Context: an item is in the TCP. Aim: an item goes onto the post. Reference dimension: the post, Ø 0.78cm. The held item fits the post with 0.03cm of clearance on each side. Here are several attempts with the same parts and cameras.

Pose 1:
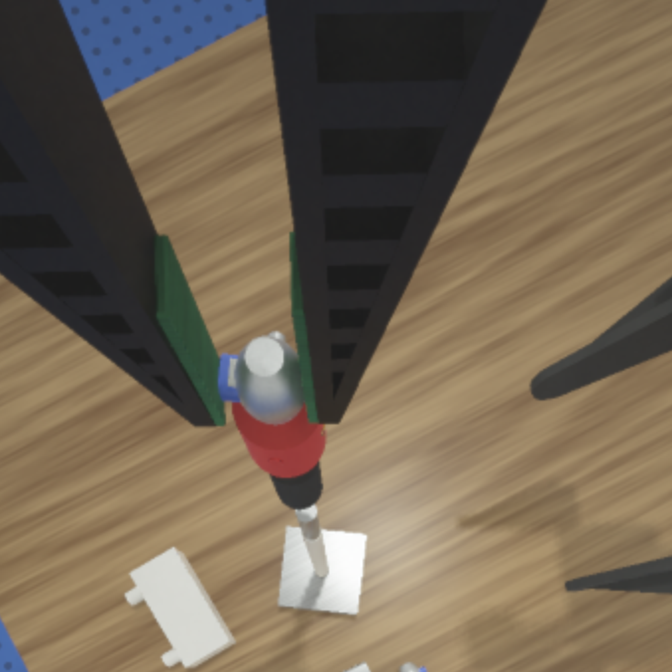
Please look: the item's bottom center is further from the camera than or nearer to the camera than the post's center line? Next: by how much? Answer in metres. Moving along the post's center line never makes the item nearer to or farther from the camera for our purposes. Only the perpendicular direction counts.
0.0000 m
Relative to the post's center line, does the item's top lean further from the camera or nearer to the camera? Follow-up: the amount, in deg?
0.0 deg
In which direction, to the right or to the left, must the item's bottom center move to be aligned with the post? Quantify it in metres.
0.0000 m
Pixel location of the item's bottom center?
(299, 487)
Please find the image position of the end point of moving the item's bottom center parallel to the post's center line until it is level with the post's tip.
(306, 511)

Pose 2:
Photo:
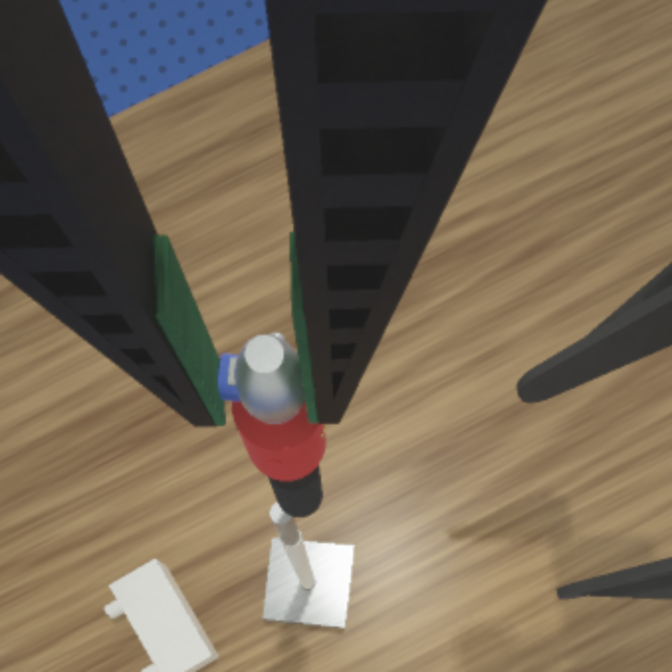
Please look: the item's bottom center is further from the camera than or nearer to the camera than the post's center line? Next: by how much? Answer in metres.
nearer, 0.0026 m
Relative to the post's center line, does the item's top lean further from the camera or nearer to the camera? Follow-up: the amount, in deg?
0.0 deg
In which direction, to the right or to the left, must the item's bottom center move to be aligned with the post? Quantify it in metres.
left, 0.0075 m
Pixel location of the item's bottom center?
(299, 495)
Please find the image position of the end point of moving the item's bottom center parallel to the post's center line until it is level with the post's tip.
(304, 513)
